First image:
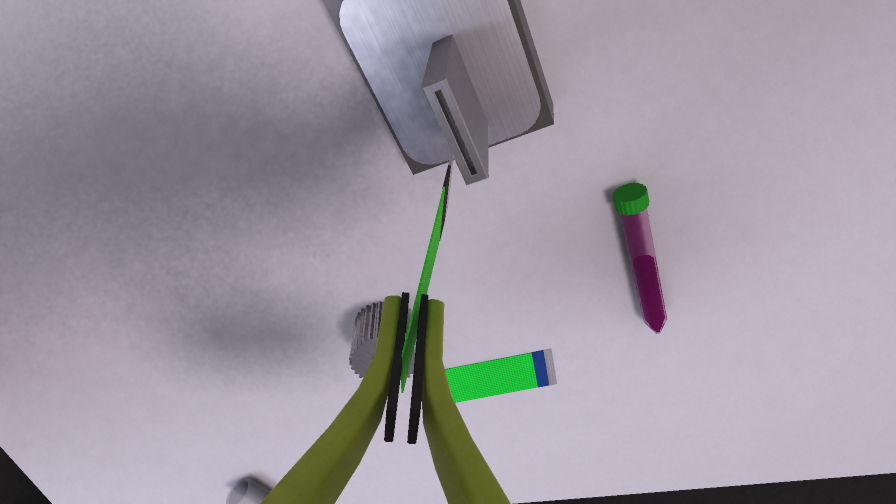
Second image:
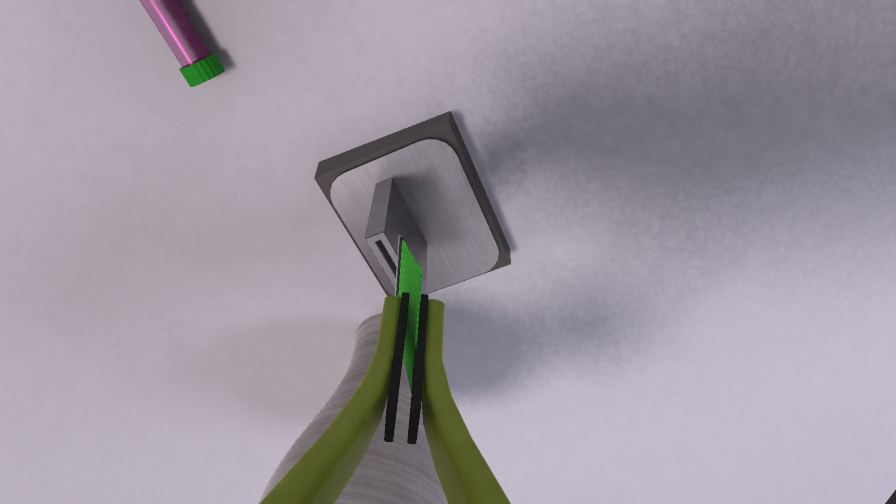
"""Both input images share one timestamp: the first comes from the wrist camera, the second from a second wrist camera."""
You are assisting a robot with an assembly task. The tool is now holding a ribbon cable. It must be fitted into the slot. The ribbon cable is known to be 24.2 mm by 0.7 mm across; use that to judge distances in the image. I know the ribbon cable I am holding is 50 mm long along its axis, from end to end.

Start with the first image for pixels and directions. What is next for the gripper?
Tilt the ribbon cable's back end 7° right and 24° to the near side, pivoting on its tip. Roll it 30° counterclockwise, as seen from its back end. Shift the ribbon cable 0.7 mm right and 7.1 mm to the near side. Then push it straight in.
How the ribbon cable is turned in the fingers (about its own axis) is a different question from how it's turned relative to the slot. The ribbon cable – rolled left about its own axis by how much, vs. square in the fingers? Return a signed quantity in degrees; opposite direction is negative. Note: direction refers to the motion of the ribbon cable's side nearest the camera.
+2
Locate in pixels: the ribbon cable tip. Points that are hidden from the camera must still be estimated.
(449, 182)
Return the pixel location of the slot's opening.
(456, 135)
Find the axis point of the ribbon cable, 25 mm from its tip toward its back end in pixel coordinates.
(428, 270)
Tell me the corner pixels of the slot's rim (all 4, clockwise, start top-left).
(434, 92), (440, 90), (476, 174), (471, 175)
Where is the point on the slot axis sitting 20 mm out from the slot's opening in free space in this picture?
(453, 172)
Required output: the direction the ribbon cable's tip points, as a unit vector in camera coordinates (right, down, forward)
[0.19, -0.86, 0.48]
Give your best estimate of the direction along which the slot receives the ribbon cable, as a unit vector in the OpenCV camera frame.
[0.05, -0.61, 0.79]
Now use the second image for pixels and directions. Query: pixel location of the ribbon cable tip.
(397, 277)
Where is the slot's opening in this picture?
(396, 272)
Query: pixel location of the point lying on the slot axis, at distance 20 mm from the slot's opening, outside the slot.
(392, 314)
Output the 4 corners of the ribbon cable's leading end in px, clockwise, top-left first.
(398, 236), (400, 236), (395, 317), (393, 317)
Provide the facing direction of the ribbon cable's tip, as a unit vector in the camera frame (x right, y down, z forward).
[-0.17, -0.16, 0.97]
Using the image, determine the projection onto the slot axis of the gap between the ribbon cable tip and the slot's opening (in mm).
12.3
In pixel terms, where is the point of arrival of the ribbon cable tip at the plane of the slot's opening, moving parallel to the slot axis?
(399, 253)
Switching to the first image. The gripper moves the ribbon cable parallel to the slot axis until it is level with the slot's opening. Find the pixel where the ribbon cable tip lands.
(451, 159)
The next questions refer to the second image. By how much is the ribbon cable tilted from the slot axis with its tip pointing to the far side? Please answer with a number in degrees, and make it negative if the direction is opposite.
+24
